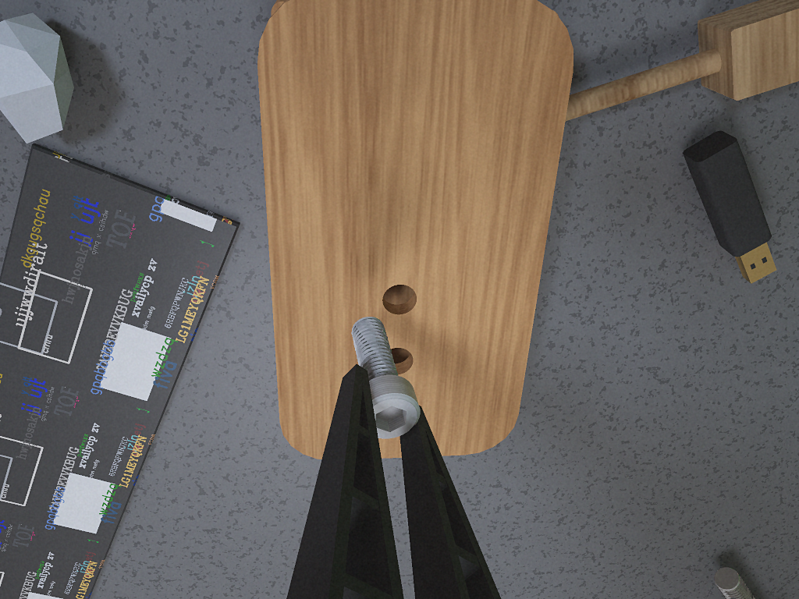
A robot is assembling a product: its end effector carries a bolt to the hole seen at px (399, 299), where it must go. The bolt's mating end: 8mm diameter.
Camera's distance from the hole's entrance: 17.1 cm

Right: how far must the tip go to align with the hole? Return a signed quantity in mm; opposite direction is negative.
9

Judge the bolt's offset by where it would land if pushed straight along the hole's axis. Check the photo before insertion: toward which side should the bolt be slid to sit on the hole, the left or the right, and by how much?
The right, 9 mm

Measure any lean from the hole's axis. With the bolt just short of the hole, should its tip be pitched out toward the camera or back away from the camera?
Back away from the camera
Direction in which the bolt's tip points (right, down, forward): [-0.19, -0.55, 0.81]
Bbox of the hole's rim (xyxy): [382, 284, 416, 314]
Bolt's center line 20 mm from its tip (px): (381, 384)
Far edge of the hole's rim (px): (401, 314)
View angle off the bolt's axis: 37°

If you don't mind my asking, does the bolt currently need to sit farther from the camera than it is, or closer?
farther
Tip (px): (367, 329)
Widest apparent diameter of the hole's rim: 34 px
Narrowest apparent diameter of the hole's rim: 30 px

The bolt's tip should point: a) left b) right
b

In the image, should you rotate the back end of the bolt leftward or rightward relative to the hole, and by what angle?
Leftward, 5°
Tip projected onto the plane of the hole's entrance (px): (364, 299)
